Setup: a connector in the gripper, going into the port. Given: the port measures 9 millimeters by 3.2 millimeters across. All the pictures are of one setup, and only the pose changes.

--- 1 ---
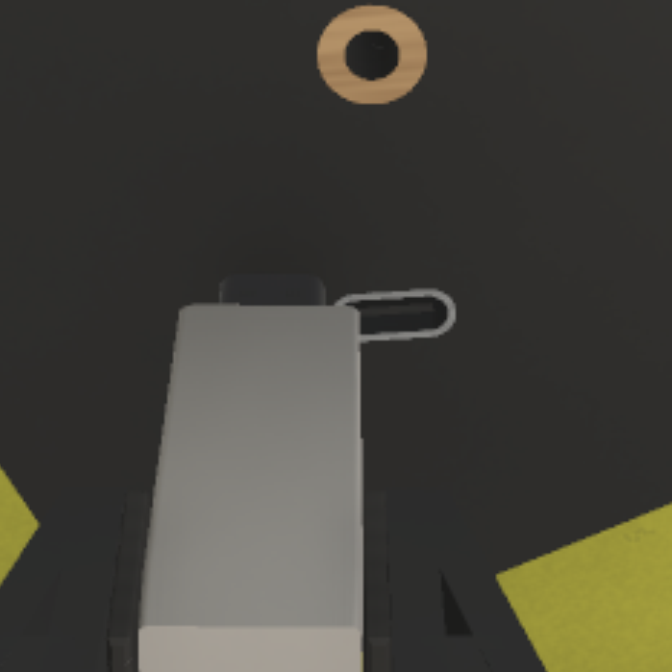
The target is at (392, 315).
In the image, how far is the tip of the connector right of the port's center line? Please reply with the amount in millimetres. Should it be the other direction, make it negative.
-10
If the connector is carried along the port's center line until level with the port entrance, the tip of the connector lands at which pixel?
(272, 285)

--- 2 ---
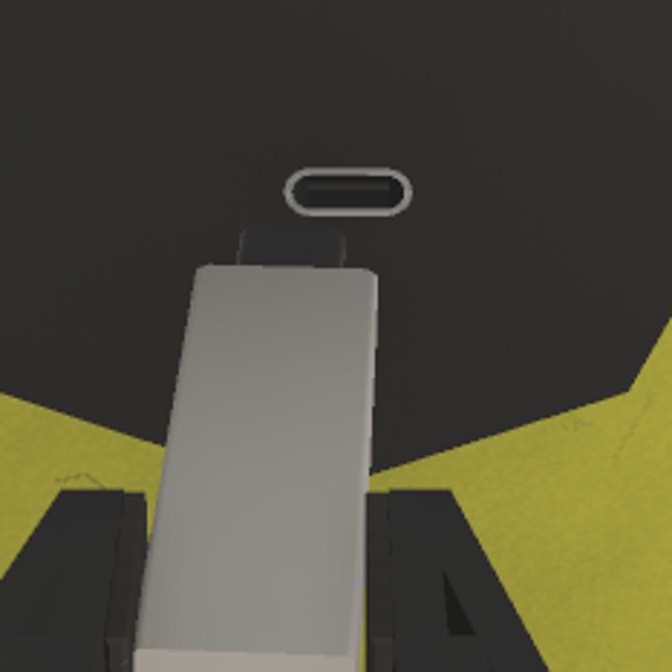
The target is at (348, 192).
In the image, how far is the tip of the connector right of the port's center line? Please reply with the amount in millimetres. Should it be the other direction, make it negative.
-4
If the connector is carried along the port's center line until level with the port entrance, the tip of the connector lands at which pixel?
(294, 212)

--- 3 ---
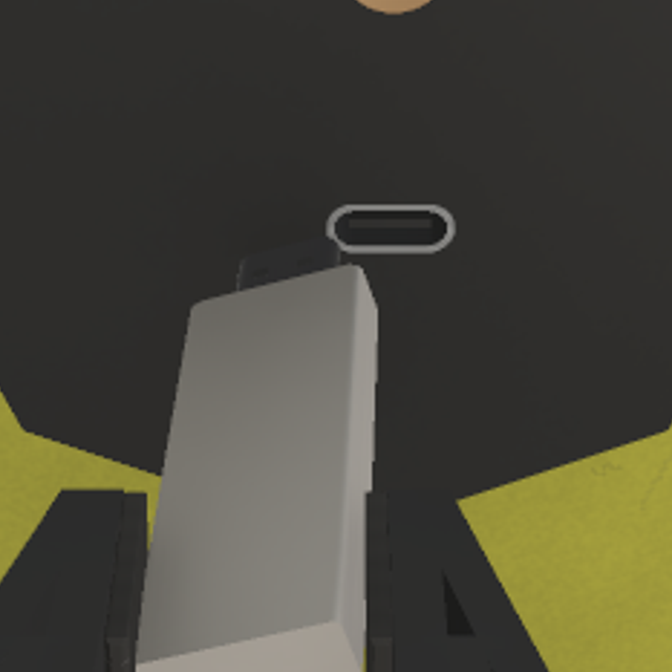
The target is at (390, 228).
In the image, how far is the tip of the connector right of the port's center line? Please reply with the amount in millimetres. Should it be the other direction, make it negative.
-8
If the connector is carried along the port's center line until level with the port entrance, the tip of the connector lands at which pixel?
(290, 246)

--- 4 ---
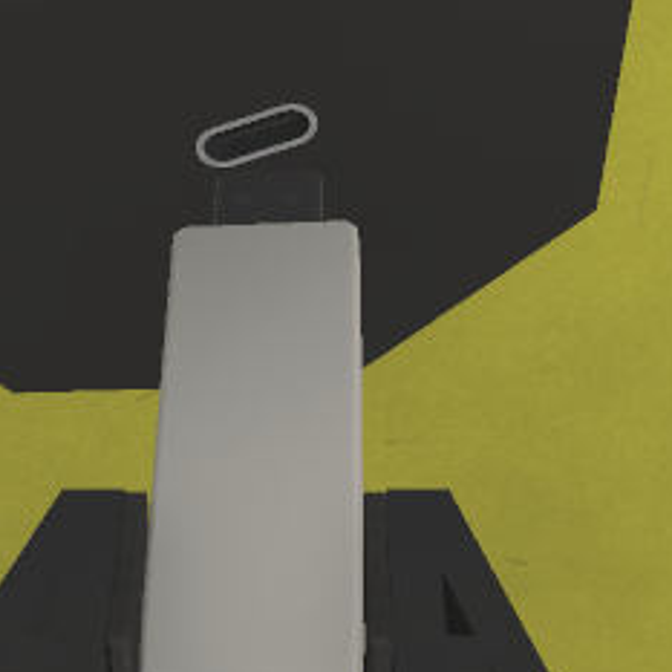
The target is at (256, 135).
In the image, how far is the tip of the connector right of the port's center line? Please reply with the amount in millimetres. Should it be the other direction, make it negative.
+1
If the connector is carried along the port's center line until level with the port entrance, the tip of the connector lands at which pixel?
(263, 116)

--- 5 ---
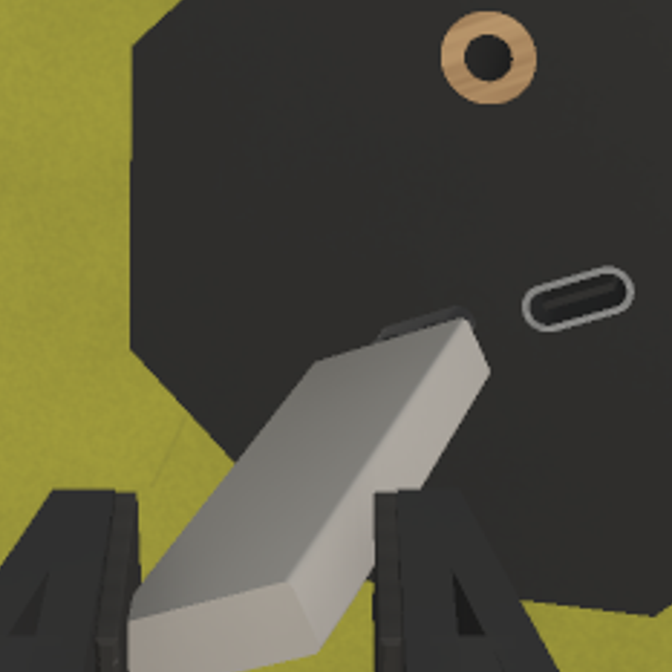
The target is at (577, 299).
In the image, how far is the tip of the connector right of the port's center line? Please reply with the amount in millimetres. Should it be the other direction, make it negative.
-11
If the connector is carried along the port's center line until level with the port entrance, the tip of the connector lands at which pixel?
(465, 241)

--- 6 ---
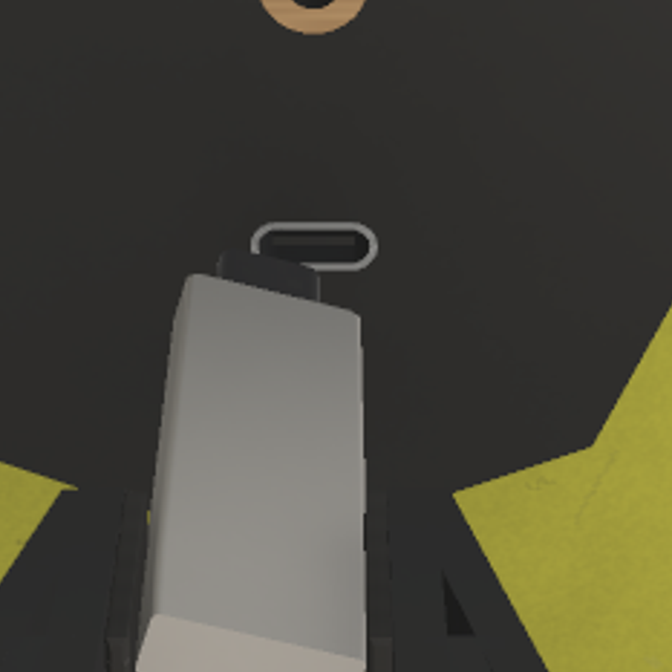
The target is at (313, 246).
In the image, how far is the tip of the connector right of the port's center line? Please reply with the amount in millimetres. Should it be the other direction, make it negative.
-4
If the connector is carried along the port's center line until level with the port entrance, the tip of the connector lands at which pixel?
(270, 253)

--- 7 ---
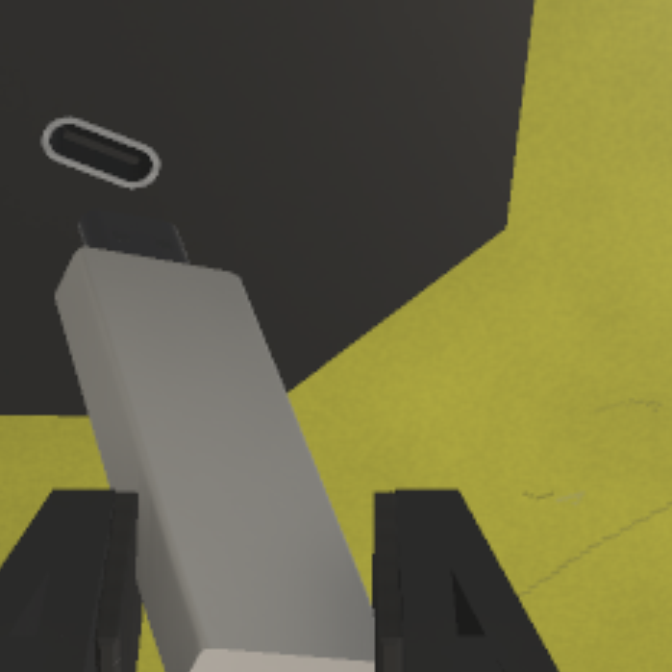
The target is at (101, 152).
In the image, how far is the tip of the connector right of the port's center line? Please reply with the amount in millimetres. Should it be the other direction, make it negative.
+2
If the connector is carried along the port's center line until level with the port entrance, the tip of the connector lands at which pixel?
(130, 147)

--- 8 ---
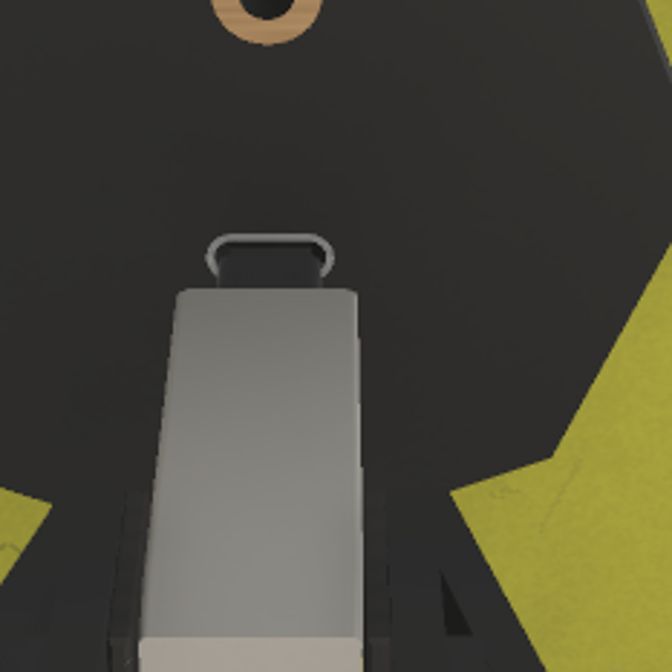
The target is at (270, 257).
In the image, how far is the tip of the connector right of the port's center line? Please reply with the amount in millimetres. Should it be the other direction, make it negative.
0
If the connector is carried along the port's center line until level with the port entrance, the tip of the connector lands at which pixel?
(270, 257)
